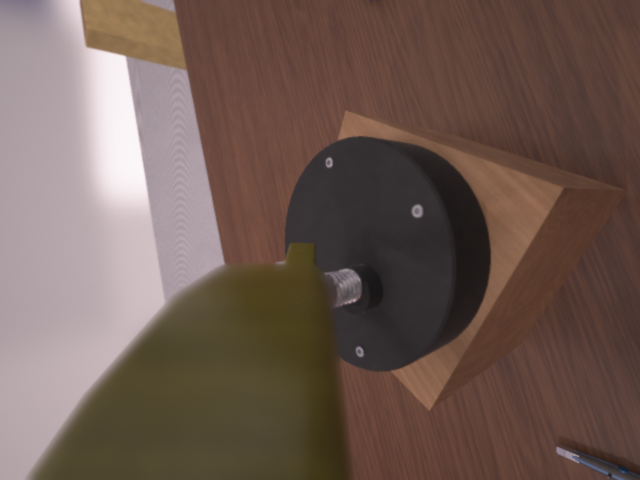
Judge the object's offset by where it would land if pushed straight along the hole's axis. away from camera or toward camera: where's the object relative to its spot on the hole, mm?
toward camera, 3 mm
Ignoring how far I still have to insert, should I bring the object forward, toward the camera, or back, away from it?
I should bring it back.
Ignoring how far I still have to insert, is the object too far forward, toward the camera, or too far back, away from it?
It's too far forward.
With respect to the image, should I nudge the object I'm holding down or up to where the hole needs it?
down
